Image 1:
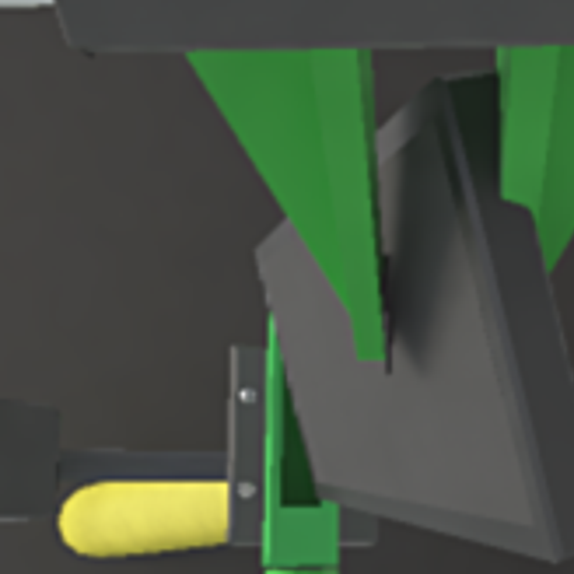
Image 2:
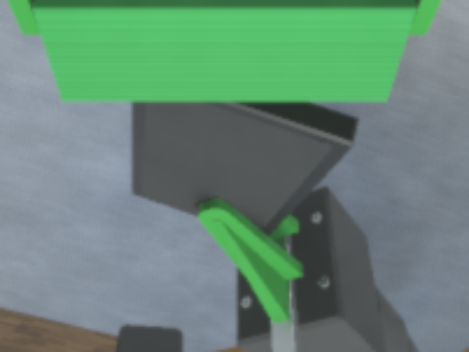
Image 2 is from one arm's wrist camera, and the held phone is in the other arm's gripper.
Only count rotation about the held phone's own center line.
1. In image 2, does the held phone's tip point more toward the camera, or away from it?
Toward
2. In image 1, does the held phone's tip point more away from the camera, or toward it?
Away
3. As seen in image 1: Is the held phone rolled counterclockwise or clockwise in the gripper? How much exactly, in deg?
14° counterclockwise
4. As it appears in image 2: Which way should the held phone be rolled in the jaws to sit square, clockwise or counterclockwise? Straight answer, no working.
Counterclockwise
